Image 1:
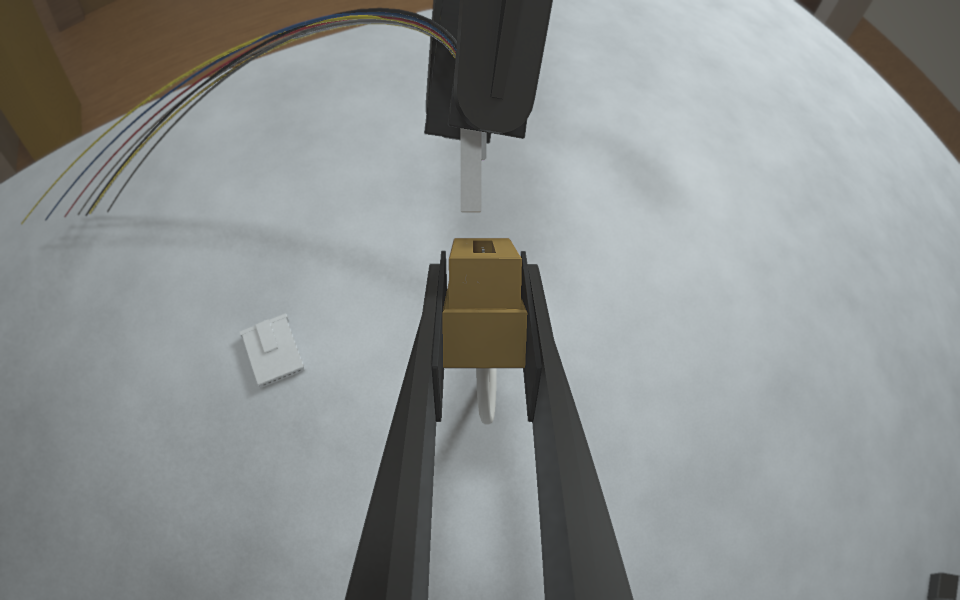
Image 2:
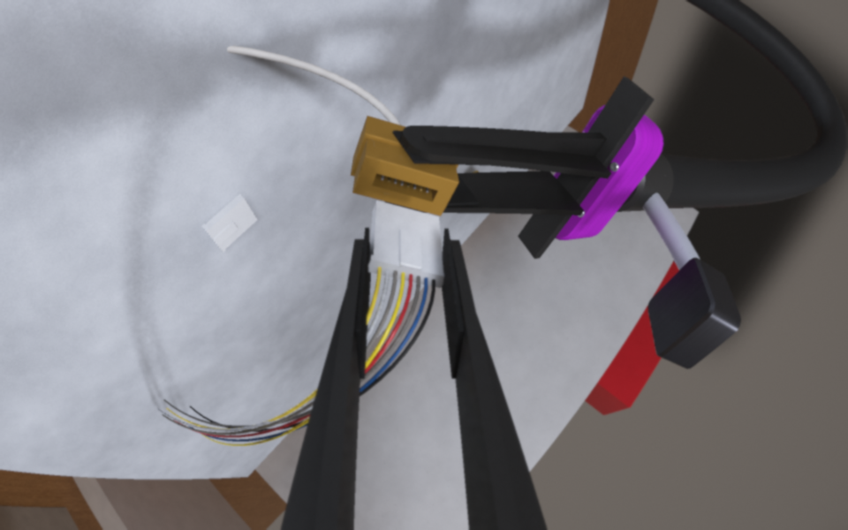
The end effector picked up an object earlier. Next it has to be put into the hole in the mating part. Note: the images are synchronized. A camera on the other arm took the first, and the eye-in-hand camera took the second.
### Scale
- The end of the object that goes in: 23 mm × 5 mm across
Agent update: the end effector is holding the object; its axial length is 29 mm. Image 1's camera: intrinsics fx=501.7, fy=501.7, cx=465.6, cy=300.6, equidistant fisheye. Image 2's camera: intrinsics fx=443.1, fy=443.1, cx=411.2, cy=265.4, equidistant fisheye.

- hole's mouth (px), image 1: (483, 246)
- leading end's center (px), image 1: (470, 209)
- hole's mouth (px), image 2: (405, 187)
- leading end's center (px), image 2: (405, 213)
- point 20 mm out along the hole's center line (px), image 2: (405, 224)
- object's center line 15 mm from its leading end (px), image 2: (406, 242)
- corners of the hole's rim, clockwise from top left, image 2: (376, 173), (438, 190), (432, 202), (371, 185)
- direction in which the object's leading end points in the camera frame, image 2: [-0.02, -0.73, 0.69]
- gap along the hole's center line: 10 mm
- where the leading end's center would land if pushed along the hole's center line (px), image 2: (405, 195)
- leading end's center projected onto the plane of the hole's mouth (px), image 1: (470, 246)

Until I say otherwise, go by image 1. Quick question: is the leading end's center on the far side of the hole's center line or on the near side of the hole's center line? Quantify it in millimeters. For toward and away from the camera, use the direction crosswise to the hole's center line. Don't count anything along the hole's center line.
1 mm to the near side

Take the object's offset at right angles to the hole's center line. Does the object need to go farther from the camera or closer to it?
Farther from the camera, by 1 mm.

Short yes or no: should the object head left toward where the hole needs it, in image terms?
No

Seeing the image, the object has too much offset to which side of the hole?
The left

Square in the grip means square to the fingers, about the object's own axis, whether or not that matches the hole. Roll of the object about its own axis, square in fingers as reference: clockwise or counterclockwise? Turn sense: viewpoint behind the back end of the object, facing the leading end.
clockwise

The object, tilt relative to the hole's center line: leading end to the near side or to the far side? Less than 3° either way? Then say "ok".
ok
